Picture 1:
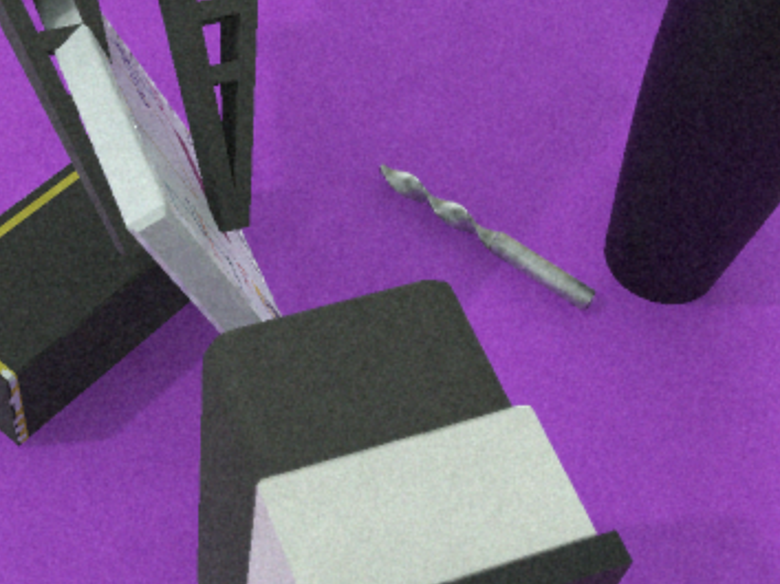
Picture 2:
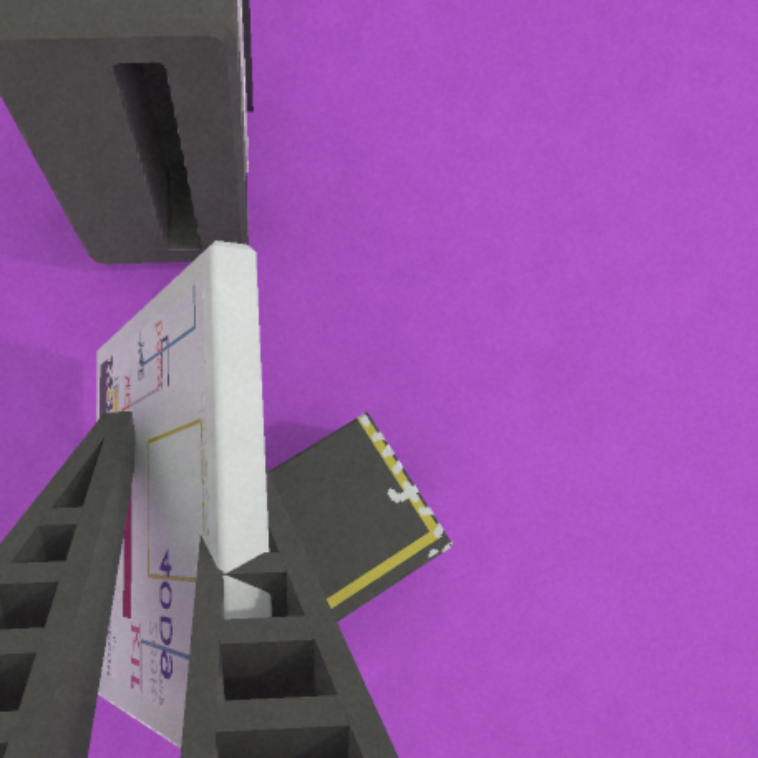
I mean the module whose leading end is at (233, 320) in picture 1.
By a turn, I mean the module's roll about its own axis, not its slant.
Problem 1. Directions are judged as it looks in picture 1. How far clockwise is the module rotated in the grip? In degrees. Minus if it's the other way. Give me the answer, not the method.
-25
